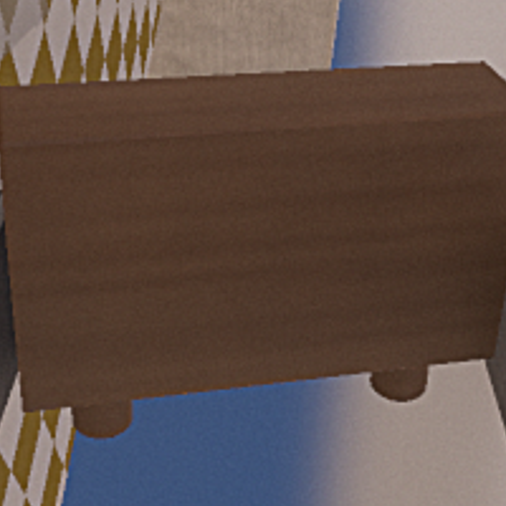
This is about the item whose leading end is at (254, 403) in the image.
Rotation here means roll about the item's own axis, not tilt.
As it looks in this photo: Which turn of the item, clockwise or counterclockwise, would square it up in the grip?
Clockwise
